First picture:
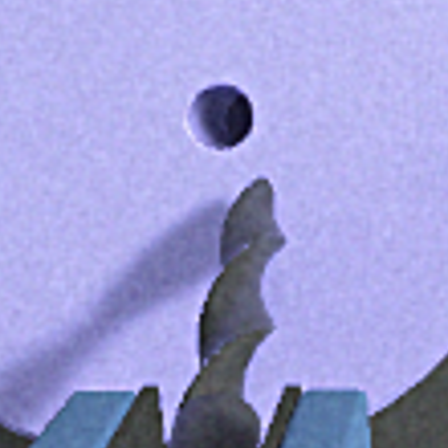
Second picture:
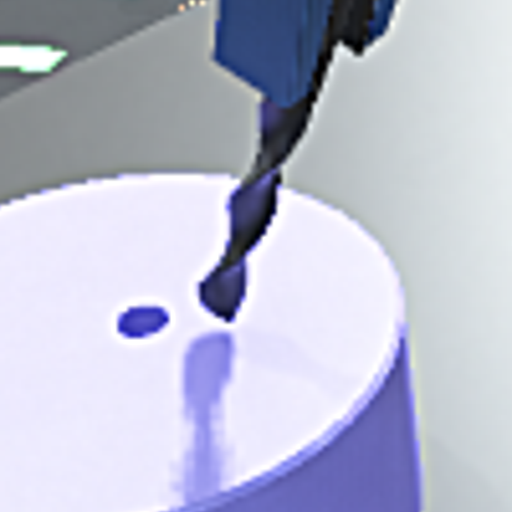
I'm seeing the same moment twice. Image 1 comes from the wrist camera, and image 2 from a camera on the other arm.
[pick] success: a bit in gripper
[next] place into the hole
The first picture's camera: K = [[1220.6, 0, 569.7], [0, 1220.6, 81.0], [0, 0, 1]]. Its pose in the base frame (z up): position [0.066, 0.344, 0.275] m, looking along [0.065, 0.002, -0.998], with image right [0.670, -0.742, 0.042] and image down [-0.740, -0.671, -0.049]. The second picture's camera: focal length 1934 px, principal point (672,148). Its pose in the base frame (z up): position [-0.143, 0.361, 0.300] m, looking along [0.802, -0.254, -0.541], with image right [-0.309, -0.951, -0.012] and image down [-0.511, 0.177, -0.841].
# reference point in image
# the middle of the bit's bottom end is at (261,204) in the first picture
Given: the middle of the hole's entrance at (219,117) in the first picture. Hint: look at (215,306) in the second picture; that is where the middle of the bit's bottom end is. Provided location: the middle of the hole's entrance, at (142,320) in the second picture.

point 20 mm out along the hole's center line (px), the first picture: (155,112)
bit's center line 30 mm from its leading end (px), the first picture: (223,394)
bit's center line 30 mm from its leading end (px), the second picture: (281,119)
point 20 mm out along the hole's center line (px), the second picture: (113,180)
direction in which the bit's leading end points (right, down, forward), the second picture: [-0.38, 0.73, 0.58]
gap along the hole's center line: 2.1 mm
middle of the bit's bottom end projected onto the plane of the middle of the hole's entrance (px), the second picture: (218,321)
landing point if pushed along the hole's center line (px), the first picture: (265,203)
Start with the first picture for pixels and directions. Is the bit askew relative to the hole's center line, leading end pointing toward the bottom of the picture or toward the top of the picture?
up
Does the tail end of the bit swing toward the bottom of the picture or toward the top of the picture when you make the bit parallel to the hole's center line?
up
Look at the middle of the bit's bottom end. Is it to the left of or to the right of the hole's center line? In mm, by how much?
right, 4.3 mm
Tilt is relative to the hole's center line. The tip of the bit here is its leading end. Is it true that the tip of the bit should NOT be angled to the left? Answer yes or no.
yes
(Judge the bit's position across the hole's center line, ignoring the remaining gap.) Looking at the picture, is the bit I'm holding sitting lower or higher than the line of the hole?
lower
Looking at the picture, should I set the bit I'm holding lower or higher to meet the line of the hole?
higher
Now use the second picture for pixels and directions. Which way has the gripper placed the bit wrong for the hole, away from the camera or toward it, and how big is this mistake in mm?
Toward the camera, 3.0 mm.
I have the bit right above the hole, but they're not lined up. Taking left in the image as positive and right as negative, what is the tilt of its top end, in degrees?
-20°
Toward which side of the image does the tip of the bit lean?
Left
